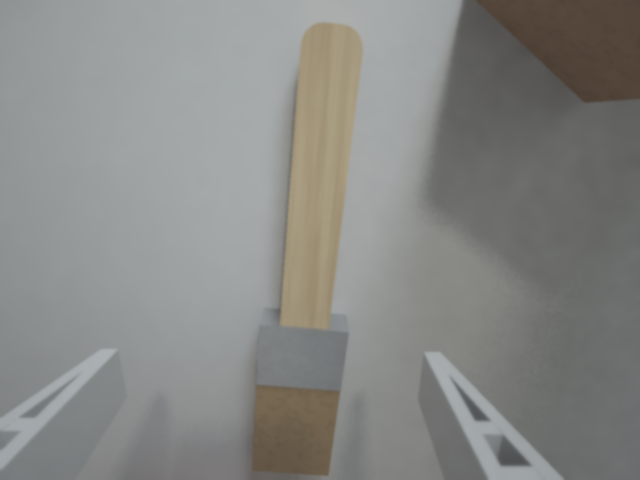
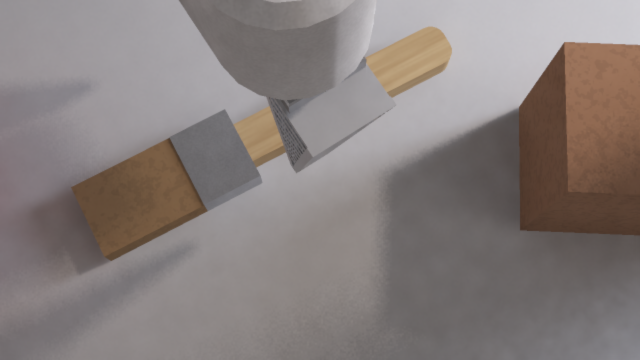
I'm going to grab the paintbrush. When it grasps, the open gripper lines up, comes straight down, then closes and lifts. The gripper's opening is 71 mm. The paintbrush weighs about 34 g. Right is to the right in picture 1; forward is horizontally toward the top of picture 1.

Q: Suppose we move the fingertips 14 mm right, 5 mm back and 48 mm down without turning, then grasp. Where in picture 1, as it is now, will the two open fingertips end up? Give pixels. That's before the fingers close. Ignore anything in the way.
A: (230, 298) and (422, 300)

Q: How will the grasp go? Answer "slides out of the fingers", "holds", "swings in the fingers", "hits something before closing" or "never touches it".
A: holds

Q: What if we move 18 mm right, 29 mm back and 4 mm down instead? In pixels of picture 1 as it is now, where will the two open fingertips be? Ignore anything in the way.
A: (215, 451) and (474, 452)

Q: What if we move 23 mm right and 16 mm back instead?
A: (223, 425) and (504, 427)

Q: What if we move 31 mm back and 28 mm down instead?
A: (180, 396) and (390, 398)

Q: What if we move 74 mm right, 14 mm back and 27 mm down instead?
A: (403, 353) and (621, 355)
